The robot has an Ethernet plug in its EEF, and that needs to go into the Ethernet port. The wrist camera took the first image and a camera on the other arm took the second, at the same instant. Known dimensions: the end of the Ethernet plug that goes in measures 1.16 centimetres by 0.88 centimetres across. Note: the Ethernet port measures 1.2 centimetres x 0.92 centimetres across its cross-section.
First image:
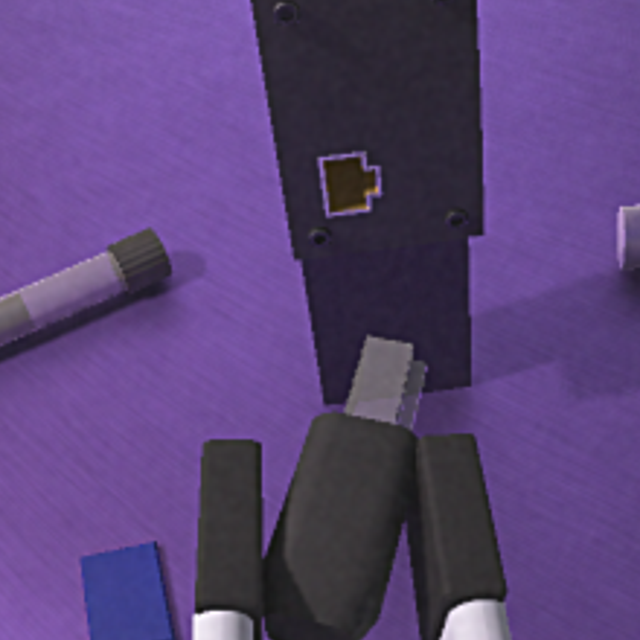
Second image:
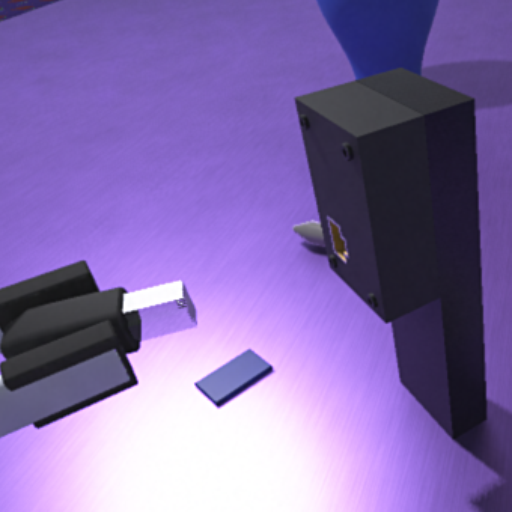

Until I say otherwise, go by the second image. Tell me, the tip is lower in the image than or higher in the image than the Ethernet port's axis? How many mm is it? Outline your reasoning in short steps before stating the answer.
Tip at (190, 303), Ethernet port at (337, 240)
Gap along the axis ≈ 45.3 mm
Pushed straight in, it lands at (341, 242)
Its miss has a component of 4.0 px down in the image
Scale that way ≈ 3.35 px/mm
Offset = 4.0 / 3.35 = 1.2 mm
Answer: Lower, 1.2 mm
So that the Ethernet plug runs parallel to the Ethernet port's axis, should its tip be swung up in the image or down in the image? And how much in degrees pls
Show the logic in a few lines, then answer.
Tip at (190, 303)
30 mm back along its center line: (70, 333)
If it were straight, that would be at (68, 352)
The difference has a component of 17.1 px up in the image
At about 3.99 px/mm, that's 17.1 / 3.99 = 4.3 mm
Its rear end leans asin(4.3 / 30) = 8° that way, so its tip points down in the image
Answer: Up, 8°
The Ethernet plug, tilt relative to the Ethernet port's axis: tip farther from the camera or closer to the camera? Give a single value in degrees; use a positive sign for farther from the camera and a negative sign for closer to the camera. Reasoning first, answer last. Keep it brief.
If it were straight, the Ethernet plug would be seen about 86° from end-on
It's seen about 101° from end-on
Its rear end leans 101 - 86 = 15° farther from the camera, so its tip points closer to the camera
Answer: -15
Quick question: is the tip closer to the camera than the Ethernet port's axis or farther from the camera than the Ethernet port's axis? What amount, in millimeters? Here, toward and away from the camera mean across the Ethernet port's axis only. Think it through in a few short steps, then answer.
The second image: tip at (190, 303), Ethernet port at (337, 240)
The first image: tip at (387, 365), Ethernet port at (345, 185)
Let g be the gap along the axis, d the offset away from the second image's camera, and s the offset downward in the second image
s ≈ 1.2 mm
In the second image it looks 42.3 mm out along the axis: 0.95 g + 0.31 d = 42.3
In the first image it looks 2.8 mm across the axis (right is positive): -0.84 d + 0.55 s = 2.8
Solving: g = 45.4 mm, d = -2.5 mm
Answer: Closer, 2.5 mm
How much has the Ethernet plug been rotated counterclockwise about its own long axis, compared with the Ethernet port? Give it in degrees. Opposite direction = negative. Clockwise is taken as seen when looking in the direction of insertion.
-8
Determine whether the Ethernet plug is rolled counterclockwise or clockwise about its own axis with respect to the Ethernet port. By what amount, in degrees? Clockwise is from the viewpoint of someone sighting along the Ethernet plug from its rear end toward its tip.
Clockwise, 8°
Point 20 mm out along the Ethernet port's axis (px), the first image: (354, 256)
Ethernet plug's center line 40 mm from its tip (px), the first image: (316, 609)
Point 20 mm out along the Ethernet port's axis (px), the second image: (275, 264)
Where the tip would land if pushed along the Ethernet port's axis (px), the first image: (360, 181)
